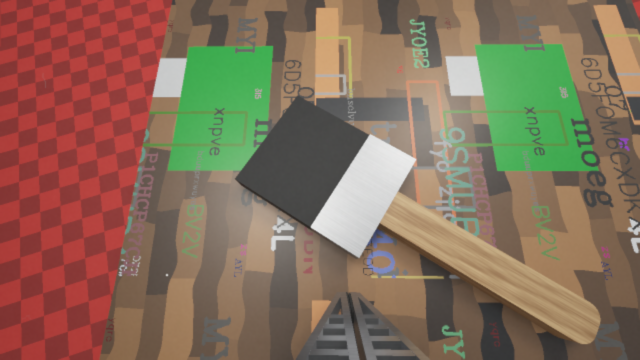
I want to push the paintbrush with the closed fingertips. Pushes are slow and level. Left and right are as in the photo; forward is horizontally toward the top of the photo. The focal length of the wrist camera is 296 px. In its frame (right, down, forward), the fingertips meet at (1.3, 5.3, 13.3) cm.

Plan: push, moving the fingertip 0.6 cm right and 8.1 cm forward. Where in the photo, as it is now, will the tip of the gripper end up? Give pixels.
(355, 134)

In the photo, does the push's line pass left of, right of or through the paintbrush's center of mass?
Left of it

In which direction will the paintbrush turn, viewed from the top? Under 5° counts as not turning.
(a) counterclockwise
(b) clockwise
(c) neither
b

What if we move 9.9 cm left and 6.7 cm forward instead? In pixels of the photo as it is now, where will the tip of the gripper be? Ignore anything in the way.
(155, 159)

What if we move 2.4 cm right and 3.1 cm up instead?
(423, 304)
